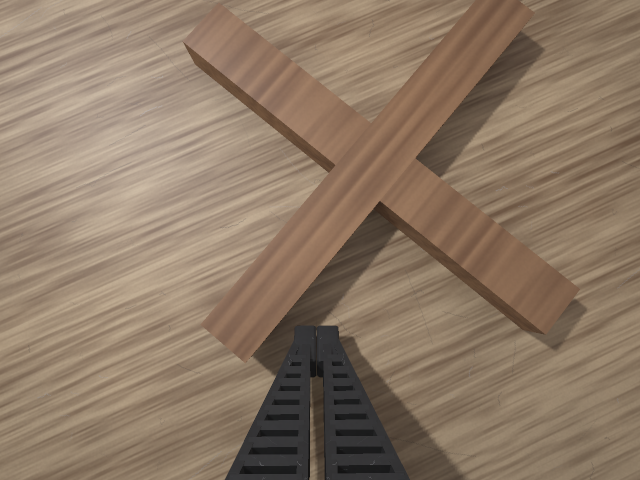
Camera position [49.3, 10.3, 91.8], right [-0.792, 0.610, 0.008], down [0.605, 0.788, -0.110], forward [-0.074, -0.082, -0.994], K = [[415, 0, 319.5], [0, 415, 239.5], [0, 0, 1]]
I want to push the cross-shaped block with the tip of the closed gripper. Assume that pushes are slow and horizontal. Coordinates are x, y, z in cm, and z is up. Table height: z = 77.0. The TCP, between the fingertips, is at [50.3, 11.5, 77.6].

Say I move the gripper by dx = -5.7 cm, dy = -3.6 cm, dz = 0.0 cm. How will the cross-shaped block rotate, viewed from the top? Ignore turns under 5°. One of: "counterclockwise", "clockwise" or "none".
none

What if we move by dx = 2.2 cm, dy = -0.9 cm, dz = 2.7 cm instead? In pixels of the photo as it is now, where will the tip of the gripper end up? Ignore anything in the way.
[230, 370]
